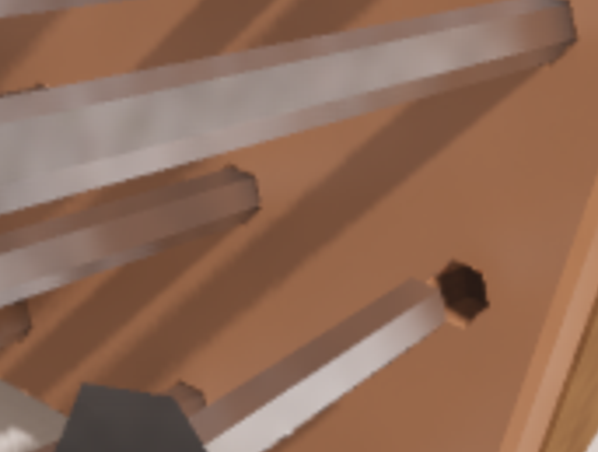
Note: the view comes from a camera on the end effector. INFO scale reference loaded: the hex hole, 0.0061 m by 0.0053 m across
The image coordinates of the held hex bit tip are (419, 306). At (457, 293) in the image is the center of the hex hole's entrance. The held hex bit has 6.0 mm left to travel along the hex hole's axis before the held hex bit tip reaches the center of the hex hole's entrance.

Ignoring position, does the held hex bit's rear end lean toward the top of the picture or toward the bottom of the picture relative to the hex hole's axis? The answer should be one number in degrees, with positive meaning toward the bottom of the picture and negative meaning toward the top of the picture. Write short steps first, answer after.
Tip at (419, 306)
30 mm back along its center line: (251, 419)
If it were straight, that would be at (235, 396)
The difference has a component of 27.4 px toward the bottom of the picture
At about 13.13 px/mm, that's 27.4 / 13.13 = 2.1 mm
Its rear end leans asin(2.1 / 30) = 4° that way, so its tip points toward the top of the picture
Answer: 4

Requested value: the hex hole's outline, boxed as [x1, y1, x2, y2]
[430, 263, 485, 323]

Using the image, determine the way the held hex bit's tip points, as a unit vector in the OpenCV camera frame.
[0.58, -0.37, 0.73]

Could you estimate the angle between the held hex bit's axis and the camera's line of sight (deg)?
30°

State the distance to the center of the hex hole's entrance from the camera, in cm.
14.7 cm

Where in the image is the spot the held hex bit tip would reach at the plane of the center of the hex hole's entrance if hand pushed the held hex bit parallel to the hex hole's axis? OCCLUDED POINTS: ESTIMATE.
(449, 292)
